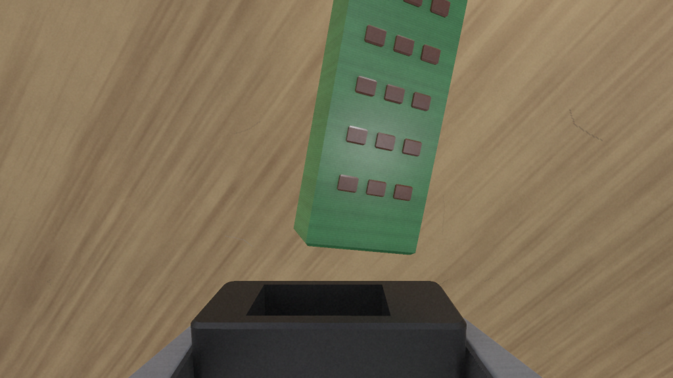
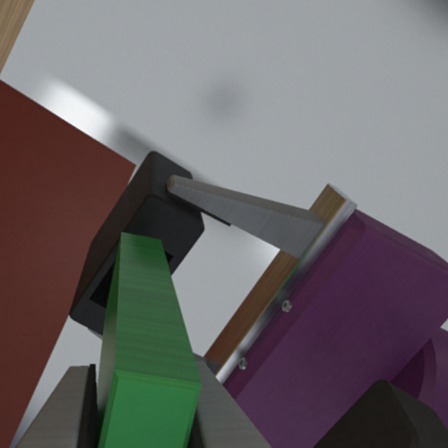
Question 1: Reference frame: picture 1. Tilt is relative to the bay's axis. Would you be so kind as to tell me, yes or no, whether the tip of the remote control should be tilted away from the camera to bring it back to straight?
Yes

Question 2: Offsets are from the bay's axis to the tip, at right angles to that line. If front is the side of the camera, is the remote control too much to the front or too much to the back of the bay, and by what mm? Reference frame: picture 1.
Too much to the back, 3 mm.

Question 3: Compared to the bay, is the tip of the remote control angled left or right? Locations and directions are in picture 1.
Left.

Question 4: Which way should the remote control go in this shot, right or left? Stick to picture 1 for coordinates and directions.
It should go left.

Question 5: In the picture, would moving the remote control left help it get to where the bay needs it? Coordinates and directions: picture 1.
Yes
